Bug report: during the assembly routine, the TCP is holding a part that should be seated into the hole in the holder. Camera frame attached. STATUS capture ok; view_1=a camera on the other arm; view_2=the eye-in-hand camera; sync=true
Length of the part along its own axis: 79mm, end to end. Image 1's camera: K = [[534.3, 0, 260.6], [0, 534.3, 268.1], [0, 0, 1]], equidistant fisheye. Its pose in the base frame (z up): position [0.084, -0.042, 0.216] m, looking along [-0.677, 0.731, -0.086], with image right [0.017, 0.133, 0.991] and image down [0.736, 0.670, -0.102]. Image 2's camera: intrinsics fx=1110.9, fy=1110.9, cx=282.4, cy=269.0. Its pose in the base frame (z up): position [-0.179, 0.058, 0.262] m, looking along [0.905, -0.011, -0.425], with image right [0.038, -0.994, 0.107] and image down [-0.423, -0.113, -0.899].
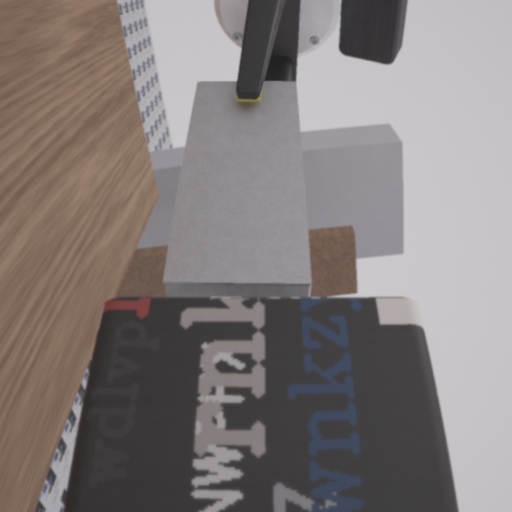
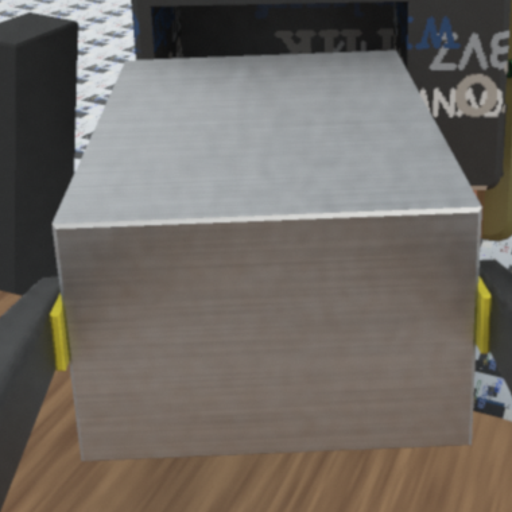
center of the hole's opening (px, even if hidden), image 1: (253, 423)
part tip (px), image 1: (239, 343)
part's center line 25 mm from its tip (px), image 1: (242, 263)
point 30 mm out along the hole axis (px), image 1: (254, 312)
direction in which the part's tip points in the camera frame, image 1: [-0.01, 0.78, -0.63]
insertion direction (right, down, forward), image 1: [0.00, 0.74, -0.67]
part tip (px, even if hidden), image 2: (264, 139)
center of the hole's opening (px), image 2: (281, 88)
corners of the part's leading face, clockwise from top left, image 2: (128, 62), (393, 52), (391, 212), (142, 222)
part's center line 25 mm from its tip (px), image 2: (266, 185)
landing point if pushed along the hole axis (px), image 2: (269, 105)
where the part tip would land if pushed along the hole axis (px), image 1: (237, 428)

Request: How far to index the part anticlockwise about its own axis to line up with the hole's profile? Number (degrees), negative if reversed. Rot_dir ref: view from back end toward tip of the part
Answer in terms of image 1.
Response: 0

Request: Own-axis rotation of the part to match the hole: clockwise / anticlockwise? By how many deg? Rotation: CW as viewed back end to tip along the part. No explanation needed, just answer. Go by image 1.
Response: 0°

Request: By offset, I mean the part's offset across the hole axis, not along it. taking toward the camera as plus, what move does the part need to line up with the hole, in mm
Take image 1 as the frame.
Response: +2.6 mm

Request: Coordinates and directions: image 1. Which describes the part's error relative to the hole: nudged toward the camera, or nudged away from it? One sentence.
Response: It's nudged away from the camera.

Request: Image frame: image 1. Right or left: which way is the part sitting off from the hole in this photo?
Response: left

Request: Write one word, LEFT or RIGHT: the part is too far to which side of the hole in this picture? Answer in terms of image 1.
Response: LEFT

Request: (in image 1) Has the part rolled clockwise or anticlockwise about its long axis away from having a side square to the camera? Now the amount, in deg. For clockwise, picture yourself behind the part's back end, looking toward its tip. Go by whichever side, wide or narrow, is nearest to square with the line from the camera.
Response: 3° clockwise

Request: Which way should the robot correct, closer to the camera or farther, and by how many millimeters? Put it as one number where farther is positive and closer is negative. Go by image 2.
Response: -3.9 mm
